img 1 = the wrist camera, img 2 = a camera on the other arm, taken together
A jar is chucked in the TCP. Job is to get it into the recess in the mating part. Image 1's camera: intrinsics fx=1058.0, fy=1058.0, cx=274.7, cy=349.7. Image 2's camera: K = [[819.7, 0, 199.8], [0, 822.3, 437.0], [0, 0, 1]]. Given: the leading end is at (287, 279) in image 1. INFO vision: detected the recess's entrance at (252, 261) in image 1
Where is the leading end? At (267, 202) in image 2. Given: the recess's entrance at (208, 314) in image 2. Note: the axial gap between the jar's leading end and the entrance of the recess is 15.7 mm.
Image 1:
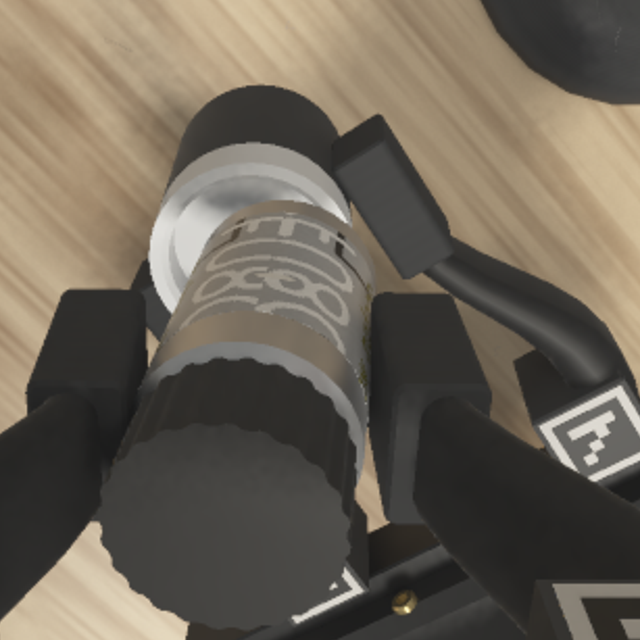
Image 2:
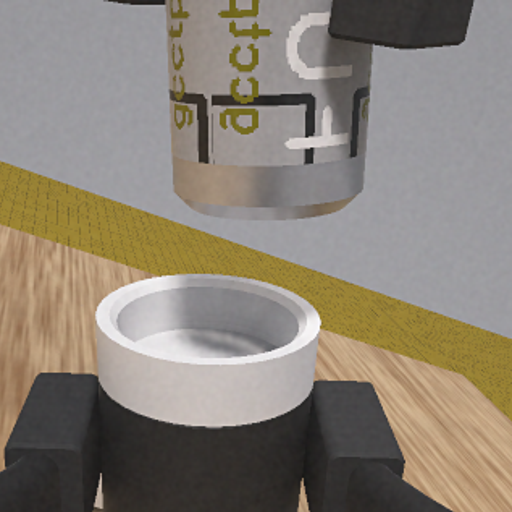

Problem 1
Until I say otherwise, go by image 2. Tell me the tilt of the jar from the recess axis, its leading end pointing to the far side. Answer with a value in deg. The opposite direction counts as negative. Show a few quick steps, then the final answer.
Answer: If it were straight, the jar would be seen about 74° from end-on
It's seen about 78° from end-on
Its tail end leans 78 - 74 = 4° to the far side, so its leading end points to the near side
=> -4

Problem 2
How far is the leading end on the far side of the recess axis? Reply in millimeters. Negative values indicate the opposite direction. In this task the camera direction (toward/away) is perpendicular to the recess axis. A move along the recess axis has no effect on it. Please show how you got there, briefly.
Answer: Image 2: leading end at (267, 202), recess at (208, 314)
Image 1: leading end at (287, 279), recess at (252, 261)
Let g be the gap along the axis, d the offset away from image 2's camera, and s the offset to the right in image 2
s ≈ 7.1 mm
In image 2 it looks 14.7 mm out along the axis: 0.92 g + 0.39 d - 0.01 s = 14.7
In image 1 it looks 2.0 mm out along the axis: 0.42 g - 0.72 d - 0.55 s = 2.0
Solving: g = 15.7 mm, d = 0.9 mm
=> 0.9

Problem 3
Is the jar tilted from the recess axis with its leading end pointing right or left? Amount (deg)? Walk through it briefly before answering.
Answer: Leading end at (267, 202)
20 mm back along its center line: (269, 32)
If it were straight, that would be at (280, 32)
The difference has a component of 10.6 px left
At about 8.42 px/mm, that's 10.6 / 8.42 = 1.3 mm
Its tail end leans asin(1.3 / 20) = 4° that way, so its leading end points right
=> Right, 4°
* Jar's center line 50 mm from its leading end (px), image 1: (232, 492)
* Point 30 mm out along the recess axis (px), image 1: (242, 360)
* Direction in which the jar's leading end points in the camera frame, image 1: [0.11, -0.47, 0.88]
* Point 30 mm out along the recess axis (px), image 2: (217, 83)
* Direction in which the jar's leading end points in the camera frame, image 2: [0.03, 0.89, 0.46]
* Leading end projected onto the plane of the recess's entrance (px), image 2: (259, 314)
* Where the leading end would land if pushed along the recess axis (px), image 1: (288, 234)

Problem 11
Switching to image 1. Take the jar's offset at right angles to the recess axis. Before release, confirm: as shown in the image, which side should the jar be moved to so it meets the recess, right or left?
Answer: Left

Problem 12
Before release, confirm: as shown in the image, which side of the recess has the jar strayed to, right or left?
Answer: Right

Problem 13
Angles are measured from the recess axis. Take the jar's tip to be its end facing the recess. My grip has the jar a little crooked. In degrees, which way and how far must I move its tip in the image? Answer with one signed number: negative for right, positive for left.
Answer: 5°

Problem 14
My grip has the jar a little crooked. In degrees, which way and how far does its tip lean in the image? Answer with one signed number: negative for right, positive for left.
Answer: -5°

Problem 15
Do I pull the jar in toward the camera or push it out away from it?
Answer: Push it out away from the camera, 4.9 mm.
